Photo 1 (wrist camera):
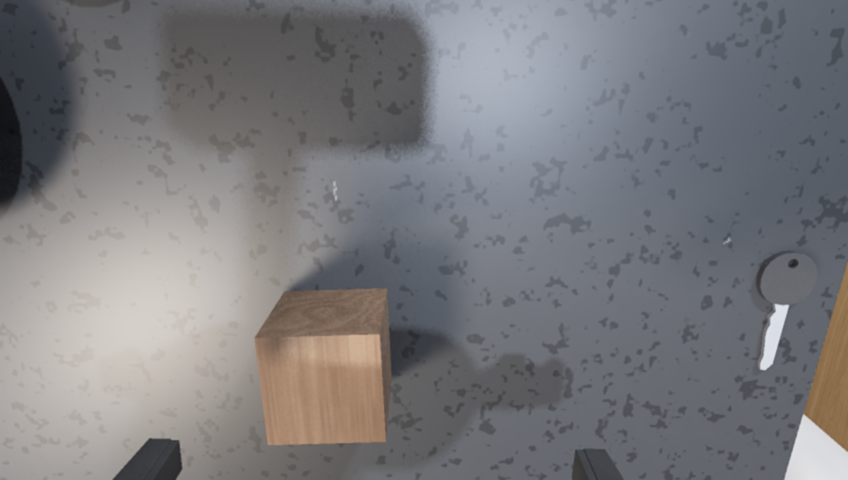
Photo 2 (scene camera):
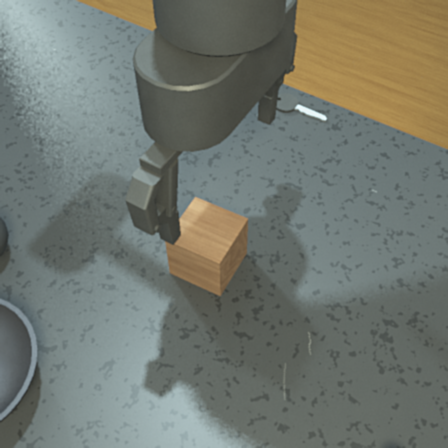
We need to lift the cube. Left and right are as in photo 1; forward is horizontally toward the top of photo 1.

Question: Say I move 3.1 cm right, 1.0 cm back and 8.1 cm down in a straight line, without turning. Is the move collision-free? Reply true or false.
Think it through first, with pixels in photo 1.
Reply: Path of the gripper's tip: (378, 458) to (465, 350)
Height above the table: 7.5 cm to -0.6 cm
After 3.7 cm, a finger hits the cube at (263, 408).
Answer: false
